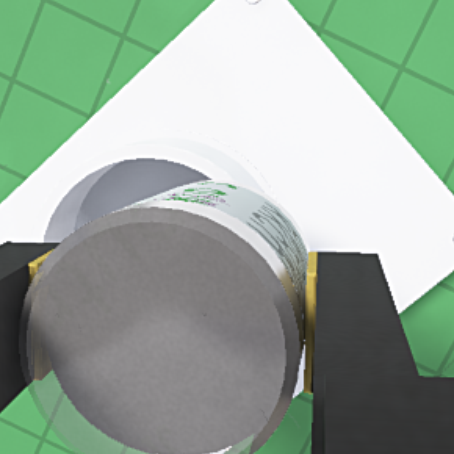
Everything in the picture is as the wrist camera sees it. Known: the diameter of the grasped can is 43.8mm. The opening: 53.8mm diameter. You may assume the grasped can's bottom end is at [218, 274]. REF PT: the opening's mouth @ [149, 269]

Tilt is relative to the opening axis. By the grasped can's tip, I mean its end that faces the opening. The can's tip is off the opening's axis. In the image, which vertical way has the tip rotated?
Down
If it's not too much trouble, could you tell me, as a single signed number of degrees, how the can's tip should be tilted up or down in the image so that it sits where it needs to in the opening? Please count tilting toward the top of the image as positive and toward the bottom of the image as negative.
+2.5°
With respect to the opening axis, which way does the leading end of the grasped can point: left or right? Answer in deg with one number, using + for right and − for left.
1.4
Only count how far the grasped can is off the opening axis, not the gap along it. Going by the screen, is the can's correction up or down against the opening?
The correction is down on the screen.
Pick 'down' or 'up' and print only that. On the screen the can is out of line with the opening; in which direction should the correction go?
down
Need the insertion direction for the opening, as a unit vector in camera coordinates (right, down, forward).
[0.09, -0.19, 0.98]
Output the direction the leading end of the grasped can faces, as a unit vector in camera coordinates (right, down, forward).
[0.11, -0.15, 0.98]
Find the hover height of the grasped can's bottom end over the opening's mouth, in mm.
7.3 mm
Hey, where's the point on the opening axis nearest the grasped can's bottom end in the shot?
[142, 276]
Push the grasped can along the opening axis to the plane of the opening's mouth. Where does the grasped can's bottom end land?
[222, 267]
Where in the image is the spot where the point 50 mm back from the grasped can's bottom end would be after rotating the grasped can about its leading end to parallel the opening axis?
[179, 343]
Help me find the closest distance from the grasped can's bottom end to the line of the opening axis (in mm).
17.7 mm
